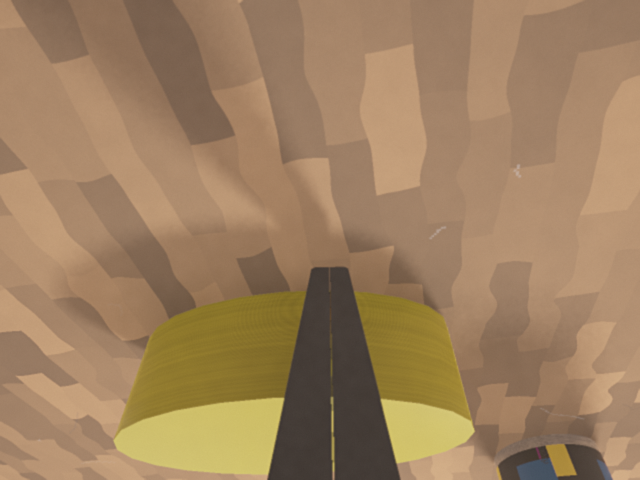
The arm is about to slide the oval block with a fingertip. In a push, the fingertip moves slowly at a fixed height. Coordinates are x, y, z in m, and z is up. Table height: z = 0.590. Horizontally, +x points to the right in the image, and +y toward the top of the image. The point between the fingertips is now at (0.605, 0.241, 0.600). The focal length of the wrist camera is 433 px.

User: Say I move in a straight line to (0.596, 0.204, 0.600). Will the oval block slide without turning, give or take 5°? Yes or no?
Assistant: Yes

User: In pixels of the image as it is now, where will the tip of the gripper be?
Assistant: (302, 346)
